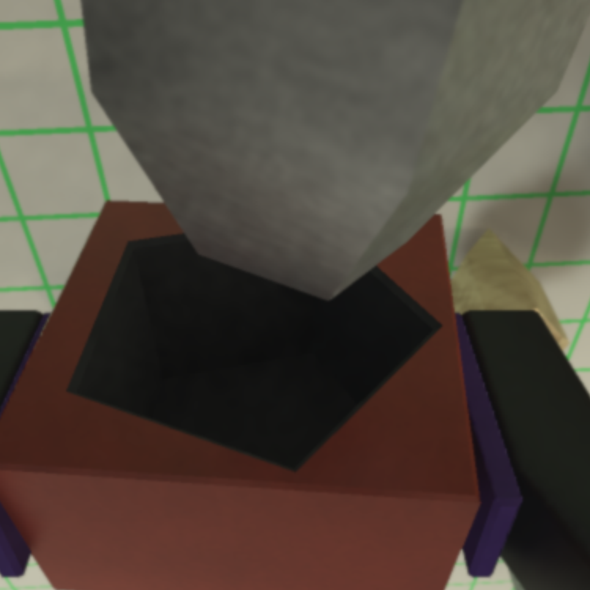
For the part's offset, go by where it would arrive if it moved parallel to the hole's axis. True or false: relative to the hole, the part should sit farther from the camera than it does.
True
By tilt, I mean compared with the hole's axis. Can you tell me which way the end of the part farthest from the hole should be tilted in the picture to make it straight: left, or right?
Left
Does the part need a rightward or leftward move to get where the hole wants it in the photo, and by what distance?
Leftward, 4.4 mm
